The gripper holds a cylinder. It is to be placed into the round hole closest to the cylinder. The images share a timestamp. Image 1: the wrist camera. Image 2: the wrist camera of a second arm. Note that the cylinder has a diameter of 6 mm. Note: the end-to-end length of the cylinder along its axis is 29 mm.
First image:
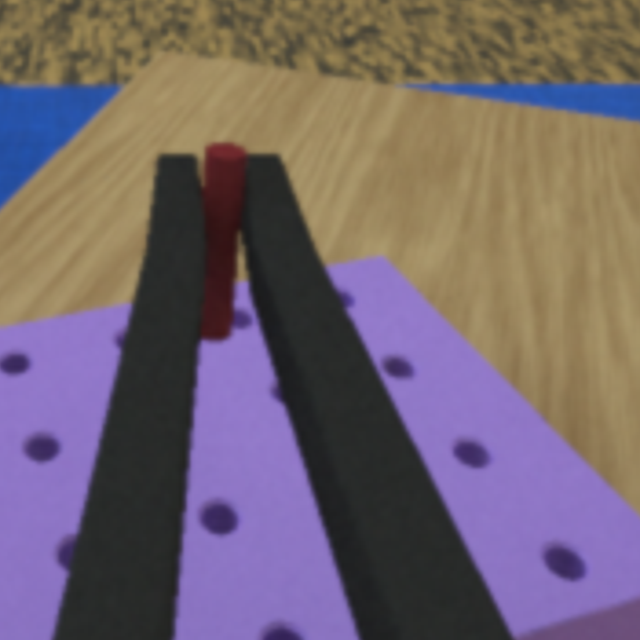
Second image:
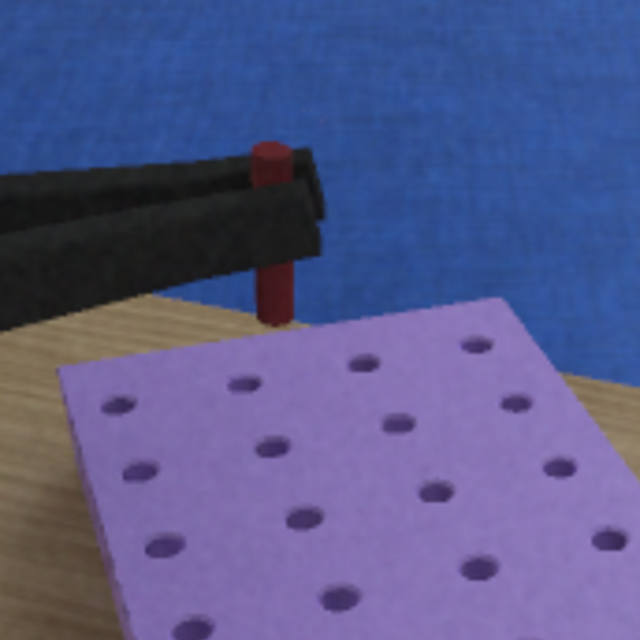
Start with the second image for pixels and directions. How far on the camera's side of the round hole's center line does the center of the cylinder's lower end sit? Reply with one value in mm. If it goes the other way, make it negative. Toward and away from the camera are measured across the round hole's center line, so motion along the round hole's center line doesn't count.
-2.8
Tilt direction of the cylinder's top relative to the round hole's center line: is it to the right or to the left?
Right
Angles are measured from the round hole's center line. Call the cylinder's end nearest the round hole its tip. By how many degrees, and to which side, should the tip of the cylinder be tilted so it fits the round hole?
4° to the right
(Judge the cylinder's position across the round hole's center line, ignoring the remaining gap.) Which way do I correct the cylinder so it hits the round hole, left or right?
right
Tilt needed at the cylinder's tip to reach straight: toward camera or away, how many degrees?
Toward, 3°
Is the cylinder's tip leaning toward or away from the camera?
It's leaning away from the camera.
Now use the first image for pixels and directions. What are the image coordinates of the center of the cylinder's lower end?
(212, 330)
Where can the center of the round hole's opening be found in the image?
(220, 516)
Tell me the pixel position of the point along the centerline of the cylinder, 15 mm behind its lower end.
(219, 240)
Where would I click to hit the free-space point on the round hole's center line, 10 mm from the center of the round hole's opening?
(222, 469)
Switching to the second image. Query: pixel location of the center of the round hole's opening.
(303, 517)
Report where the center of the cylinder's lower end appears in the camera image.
(275, 317)
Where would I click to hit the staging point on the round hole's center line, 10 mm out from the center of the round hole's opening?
(298, 470)
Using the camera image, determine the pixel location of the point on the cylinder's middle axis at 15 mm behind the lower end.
(273, 234)
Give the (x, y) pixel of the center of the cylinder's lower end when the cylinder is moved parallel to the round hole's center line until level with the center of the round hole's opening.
(296, 508)
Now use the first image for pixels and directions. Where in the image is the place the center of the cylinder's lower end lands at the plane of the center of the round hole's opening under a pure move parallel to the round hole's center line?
(204, 523)
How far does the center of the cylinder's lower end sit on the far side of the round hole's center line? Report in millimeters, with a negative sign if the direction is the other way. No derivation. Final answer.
-1.7
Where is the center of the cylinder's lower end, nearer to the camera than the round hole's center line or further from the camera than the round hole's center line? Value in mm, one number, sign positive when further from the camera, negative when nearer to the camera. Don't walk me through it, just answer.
-1.7
